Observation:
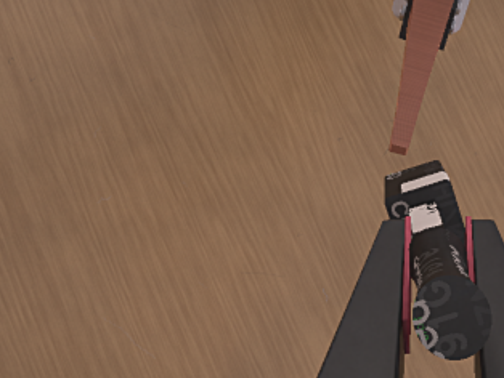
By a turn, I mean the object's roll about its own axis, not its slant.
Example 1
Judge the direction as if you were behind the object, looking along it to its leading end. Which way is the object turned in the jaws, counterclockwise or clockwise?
Counterclockwise
